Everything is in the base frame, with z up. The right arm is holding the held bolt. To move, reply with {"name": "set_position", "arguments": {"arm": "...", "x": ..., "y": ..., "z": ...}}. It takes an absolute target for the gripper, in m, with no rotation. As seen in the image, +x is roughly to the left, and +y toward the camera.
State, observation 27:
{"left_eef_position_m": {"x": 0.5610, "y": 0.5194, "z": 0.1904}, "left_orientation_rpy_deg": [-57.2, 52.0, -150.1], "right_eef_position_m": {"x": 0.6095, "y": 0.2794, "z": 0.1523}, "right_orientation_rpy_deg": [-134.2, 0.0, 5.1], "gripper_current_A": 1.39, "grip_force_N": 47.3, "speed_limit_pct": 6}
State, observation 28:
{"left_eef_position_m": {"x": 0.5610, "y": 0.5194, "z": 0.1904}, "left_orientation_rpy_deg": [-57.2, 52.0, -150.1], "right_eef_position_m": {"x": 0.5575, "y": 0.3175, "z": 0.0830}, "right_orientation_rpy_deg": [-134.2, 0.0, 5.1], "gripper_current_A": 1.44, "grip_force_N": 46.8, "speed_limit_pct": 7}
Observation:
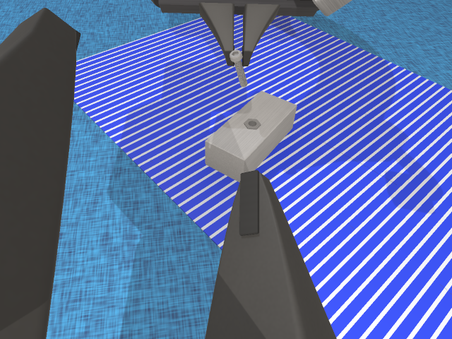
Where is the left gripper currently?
{"x": 0.5610, "y": 0.5194, "z": 0.1904}

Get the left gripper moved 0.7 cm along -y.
{"name": "set_position", "arguments": {"arm": "left", "x": 0.5610, "y": 0.5124, "z": 0.1904}}
